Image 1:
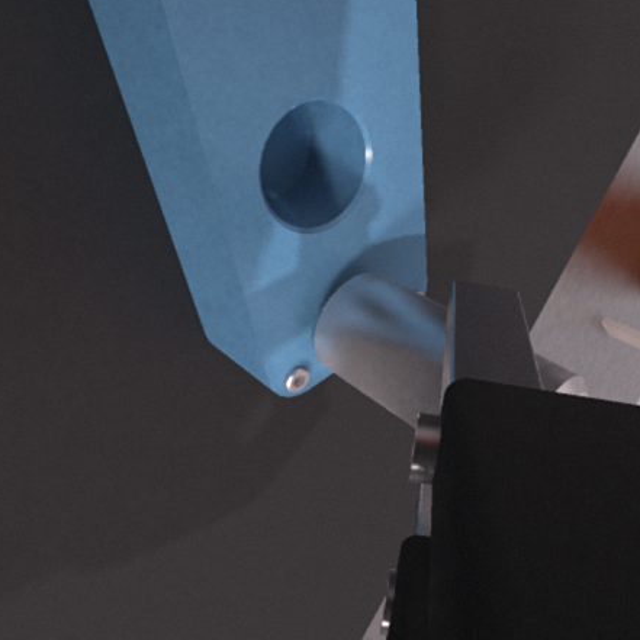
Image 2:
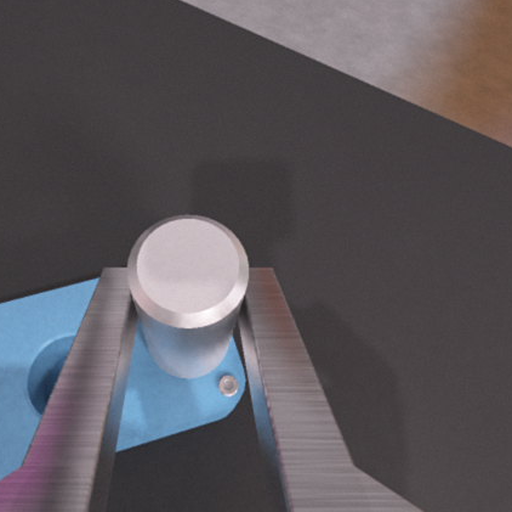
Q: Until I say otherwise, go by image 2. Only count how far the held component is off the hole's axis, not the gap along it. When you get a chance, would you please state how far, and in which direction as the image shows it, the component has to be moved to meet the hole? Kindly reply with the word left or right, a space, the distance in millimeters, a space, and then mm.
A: left 32.3 mm
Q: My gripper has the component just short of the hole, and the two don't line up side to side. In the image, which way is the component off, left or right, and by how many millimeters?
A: Right, 32.3 mm
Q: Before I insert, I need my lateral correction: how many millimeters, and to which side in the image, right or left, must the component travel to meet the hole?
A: 32.3 mm, left
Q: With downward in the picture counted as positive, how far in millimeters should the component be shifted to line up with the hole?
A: +10.3 mm
